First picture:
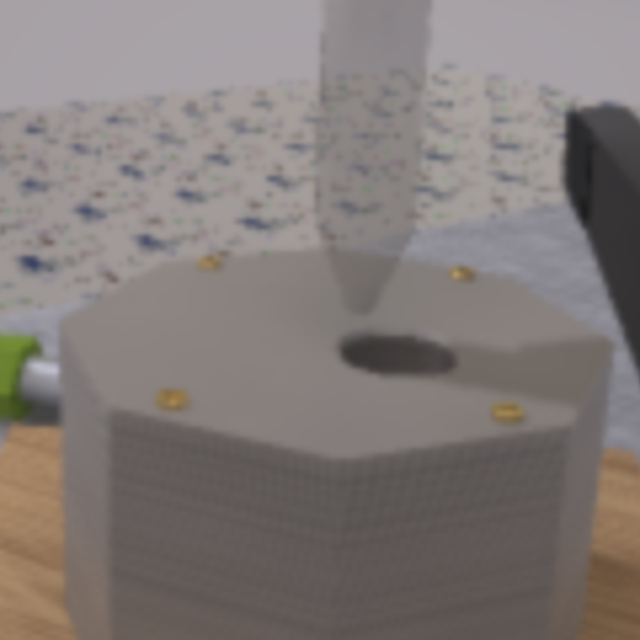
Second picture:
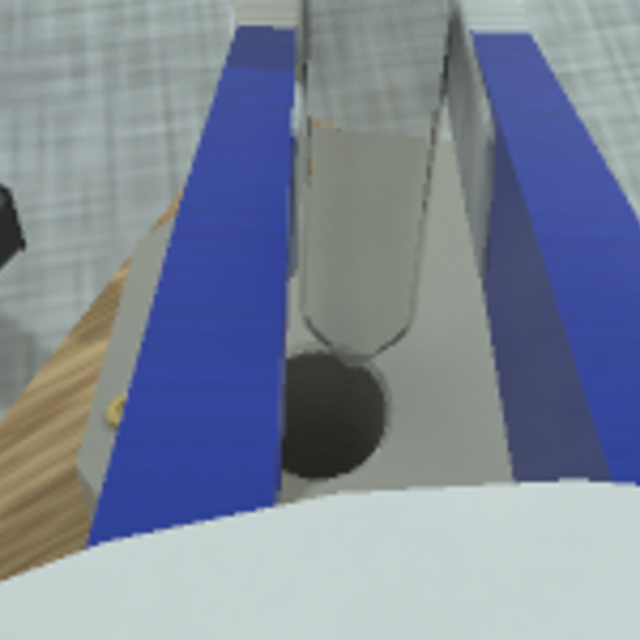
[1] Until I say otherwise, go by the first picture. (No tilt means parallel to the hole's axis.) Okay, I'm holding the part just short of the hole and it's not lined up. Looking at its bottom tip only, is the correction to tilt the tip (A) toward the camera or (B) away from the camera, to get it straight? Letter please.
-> B
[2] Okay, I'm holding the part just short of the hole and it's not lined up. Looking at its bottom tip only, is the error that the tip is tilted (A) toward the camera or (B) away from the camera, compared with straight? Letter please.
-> A
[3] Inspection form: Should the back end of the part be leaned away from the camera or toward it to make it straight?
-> The back end should be leaned 3° toward the camera.
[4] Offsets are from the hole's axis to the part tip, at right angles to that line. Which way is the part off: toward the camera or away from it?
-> Away from the camera, 1.6 mm.
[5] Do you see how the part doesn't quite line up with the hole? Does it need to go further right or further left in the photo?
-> It needs to go further right.
